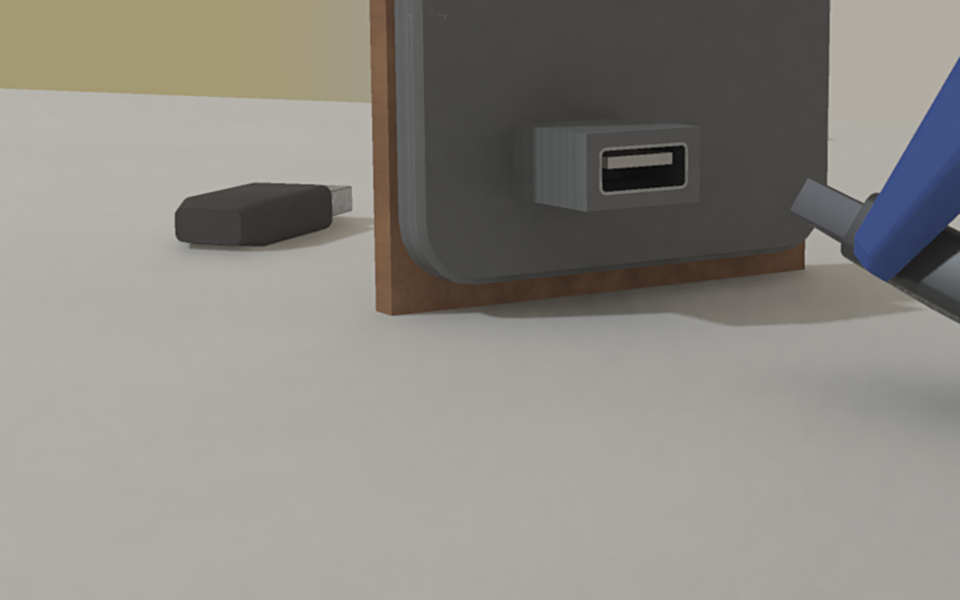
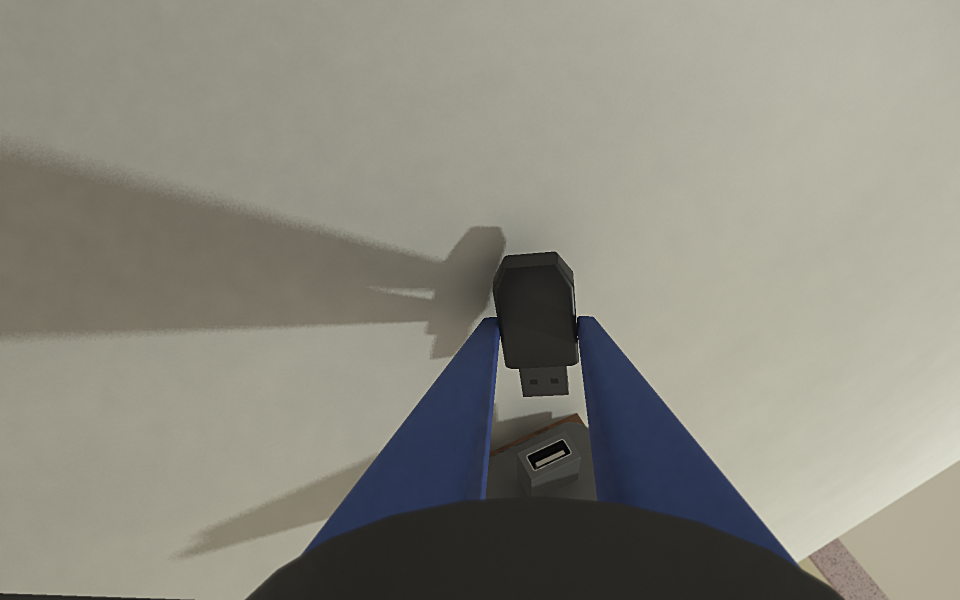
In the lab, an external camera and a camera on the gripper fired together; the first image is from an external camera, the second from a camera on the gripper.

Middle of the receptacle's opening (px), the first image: (643, 168)
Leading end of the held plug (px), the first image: (831, 214)
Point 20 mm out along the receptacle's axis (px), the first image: (744, 182)
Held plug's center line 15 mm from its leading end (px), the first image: (922, 260)
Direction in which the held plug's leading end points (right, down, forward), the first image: [-0.50, -0.35, 0.79]
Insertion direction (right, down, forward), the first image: [-0.51, -0.14, 0.85]
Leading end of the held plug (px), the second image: (545, 390)
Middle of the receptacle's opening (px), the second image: (549, 454)
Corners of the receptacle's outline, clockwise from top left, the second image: (526, 456), (562, 439), (571, 453), (534, 470)
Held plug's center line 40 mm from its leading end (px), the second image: (531, 267)
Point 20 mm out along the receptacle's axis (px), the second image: (551, 422)
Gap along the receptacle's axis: 34 mm
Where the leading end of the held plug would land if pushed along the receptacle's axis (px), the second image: (543, 449)
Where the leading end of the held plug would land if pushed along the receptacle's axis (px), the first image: (649, 185)

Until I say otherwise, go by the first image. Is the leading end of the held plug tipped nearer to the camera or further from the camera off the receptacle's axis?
Nearer

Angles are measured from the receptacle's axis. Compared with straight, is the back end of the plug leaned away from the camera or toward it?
Away from the camera

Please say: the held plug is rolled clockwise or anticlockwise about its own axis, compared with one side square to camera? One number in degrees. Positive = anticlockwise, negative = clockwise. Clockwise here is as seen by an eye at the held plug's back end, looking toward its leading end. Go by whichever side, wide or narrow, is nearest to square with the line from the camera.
-3

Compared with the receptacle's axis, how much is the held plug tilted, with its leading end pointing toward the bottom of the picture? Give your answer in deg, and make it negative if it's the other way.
-13

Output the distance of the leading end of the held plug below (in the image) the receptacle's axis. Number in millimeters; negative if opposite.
2

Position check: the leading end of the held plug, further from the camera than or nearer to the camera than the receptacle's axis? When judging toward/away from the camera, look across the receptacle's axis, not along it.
Further

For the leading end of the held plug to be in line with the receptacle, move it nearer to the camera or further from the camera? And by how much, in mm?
Nearer, 1 mm

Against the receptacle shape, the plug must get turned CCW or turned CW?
CCW
